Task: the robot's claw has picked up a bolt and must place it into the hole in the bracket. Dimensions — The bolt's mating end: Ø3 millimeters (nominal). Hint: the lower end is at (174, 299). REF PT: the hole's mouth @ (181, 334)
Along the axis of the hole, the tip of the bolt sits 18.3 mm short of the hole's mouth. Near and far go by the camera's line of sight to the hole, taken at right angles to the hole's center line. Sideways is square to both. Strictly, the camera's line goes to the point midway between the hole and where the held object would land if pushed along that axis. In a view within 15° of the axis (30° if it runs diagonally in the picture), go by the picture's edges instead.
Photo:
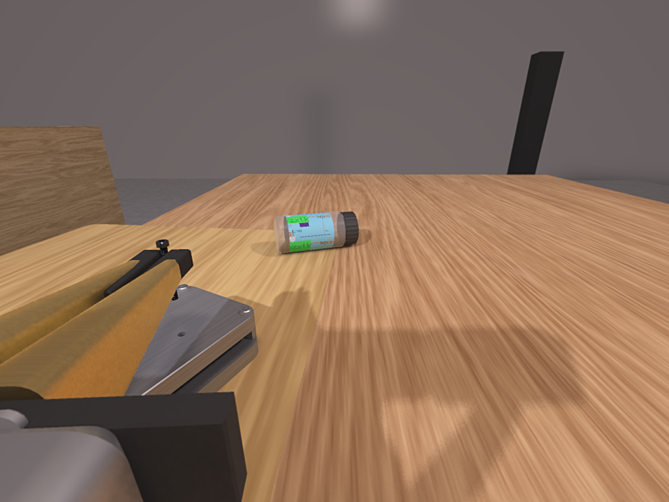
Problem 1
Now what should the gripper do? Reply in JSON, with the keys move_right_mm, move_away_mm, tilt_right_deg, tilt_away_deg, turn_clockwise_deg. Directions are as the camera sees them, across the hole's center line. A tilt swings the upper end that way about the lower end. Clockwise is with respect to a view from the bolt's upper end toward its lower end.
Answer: {"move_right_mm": -0.3, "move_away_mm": 0.1, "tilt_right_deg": 0, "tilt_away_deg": 0, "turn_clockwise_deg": 0}
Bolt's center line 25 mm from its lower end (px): (162, 244)
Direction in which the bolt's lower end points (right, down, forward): [0.00, 0.93, 0.37]
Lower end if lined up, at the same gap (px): (174, 299)
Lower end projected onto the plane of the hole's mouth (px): (182, 334)
